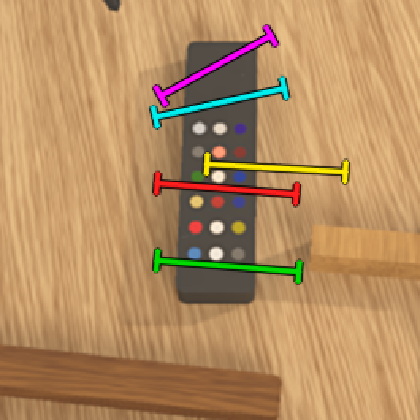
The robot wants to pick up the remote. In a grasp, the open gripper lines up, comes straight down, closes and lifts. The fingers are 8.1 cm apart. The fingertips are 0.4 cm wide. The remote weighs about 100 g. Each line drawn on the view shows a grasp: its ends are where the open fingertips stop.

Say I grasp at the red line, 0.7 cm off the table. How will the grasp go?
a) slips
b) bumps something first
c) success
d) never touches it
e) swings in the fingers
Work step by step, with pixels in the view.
Open fingertips: [157, 183] and [296, 194]
Way in: clear.
The fingers overlap it by 1.1 cm from their tips.
Width at the pads: 4.3 cm
Once gripped, the pads press on it about 5° from head-on.
Weight: about 100 g
Center of mass: [219, 165], 1.4 cm horizontally from the middle of where it's gripped
The pads can hold that.
Answer: c
